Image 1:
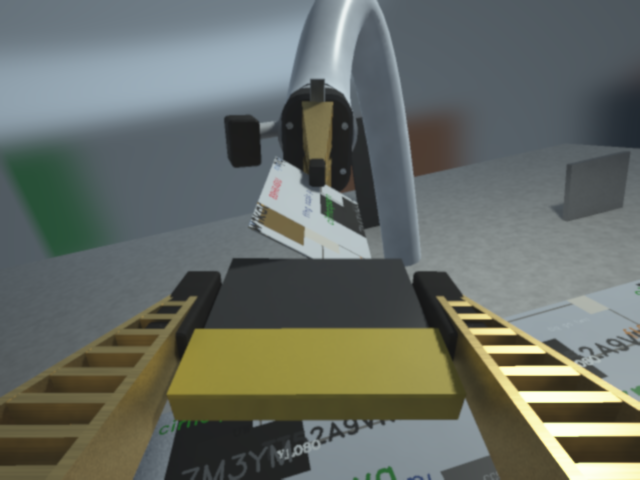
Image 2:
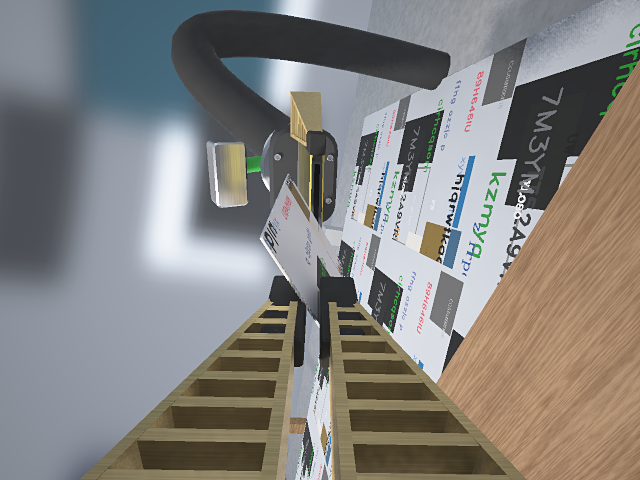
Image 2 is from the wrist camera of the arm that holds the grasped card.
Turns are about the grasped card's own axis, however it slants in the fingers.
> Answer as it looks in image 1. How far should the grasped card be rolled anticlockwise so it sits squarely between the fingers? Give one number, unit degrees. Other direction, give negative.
31
